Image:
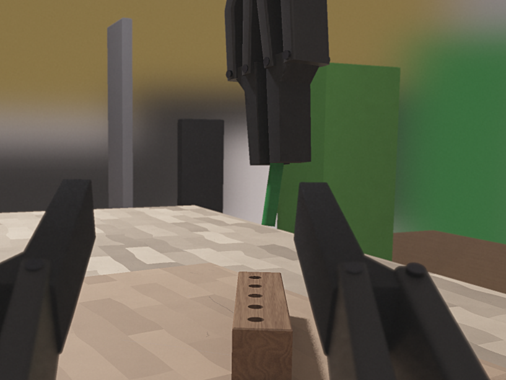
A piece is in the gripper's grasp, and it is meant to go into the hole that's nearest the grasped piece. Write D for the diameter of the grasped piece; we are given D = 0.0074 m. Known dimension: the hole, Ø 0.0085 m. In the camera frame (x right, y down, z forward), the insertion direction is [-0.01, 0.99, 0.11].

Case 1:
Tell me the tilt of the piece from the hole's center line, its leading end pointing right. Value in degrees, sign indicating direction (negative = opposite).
-7
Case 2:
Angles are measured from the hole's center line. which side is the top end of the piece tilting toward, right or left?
right
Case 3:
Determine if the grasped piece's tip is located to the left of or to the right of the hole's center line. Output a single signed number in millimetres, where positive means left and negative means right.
-5.9
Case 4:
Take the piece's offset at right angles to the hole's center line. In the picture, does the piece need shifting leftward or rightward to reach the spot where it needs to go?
It needs shifting leftward.
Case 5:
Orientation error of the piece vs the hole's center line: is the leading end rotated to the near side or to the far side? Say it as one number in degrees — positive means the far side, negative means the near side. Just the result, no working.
-11
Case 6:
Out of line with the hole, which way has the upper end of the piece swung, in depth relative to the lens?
Away from the lens
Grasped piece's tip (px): x=268, y=225
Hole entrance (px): x=255, y=306
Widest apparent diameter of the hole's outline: 16 px
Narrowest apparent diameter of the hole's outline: 4 px
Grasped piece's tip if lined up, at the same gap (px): x=257, y=225
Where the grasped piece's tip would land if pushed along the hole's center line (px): x=266, y=306
